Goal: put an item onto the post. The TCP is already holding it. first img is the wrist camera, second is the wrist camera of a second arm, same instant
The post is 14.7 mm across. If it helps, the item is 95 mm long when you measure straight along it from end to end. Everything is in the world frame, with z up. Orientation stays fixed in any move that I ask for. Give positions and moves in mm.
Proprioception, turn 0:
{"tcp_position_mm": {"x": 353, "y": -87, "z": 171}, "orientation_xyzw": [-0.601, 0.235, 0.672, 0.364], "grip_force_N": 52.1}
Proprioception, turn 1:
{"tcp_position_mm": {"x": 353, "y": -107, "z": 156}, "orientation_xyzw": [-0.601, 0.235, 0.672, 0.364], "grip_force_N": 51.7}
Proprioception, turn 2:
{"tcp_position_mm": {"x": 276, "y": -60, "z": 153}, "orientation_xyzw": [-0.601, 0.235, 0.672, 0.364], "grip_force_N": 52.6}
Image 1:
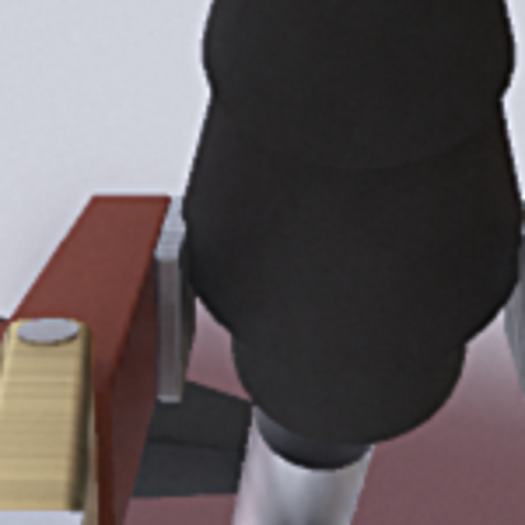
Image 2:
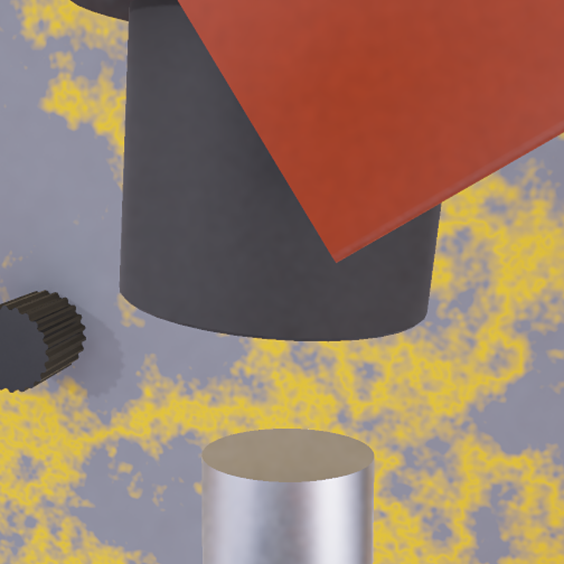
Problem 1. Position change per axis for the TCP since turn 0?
{"x": -77, "y": 27, "z": -18}
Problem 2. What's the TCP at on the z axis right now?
153
